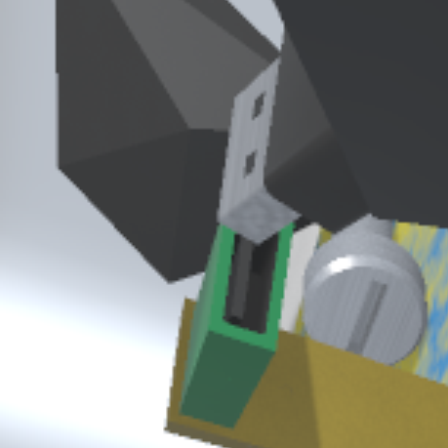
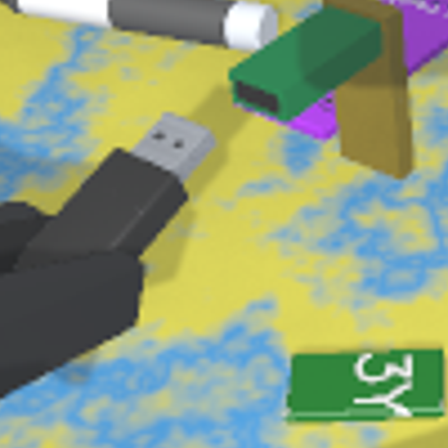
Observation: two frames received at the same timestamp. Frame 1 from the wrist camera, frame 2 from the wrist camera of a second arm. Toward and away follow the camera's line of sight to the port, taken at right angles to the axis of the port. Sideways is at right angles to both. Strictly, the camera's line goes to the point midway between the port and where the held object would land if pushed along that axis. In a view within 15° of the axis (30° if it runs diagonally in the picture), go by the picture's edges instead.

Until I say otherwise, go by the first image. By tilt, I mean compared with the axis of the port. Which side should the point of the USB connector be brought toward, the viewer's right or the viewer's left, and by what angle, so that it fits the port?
The viewer's right, 18°
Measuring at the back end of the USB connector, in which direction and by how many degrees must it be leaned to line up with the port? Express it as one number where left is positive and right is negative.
+18°
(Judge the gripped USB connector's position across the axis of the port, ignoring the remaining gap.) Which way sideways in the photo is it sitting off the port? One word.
left
